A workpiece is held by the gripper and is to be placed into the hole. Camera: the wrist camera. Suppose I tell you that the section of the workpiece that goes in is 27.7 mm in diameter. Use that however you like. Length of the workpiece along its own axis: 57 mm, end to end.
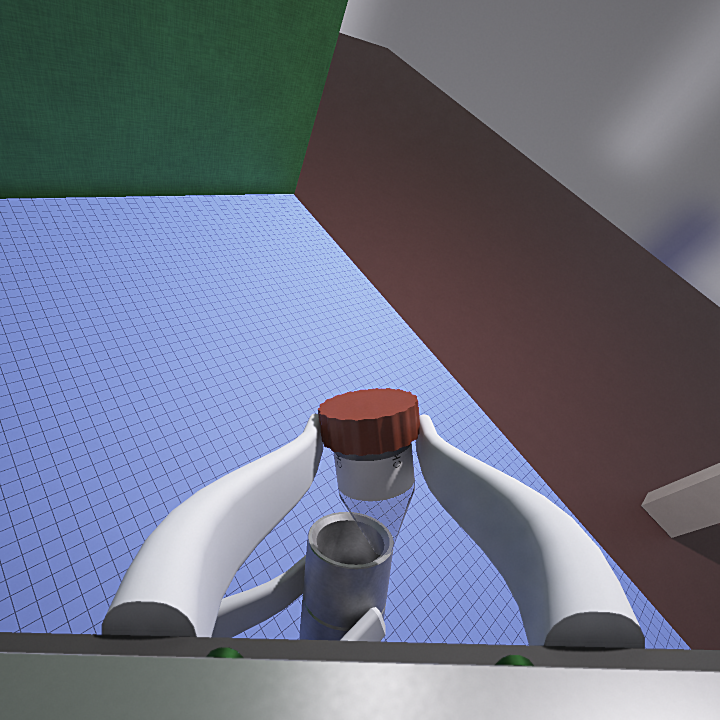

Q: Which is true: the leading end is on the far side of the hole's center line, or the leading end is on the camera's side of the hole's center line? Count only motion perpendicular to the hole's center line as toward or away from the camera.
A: Camera's side

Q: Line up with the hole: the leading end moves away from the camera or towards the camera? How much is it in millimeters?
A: 14.5 mm away

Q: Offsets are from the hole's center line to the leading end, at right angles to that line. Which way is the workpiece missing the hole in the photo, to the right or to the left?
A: It's missing it to the right.
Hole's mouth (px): (351, 536)
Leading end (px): (383, 548)
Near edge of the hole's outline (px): (346, 560)
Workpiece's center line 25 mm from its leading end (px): (376, 487)
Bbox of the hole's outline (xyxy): [317, 516, 384, 560]
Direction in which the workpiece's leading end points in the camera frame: [0.11, 0.98, 0.19]
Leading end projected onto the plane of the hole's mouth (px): (381, 566)
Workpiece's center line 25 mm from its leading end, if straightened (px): (391, 488)
